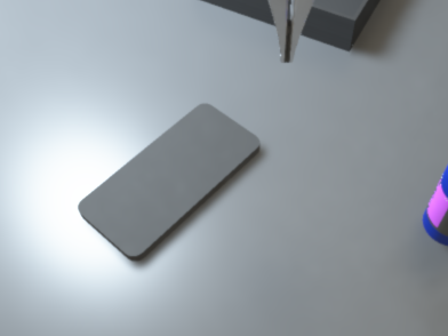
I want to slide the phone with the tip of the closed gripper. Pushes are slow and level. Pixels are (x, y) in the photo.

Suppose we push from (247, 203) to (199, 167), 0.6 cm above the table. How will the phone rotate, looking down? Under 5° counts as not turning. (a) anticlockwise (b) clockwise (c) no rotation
a
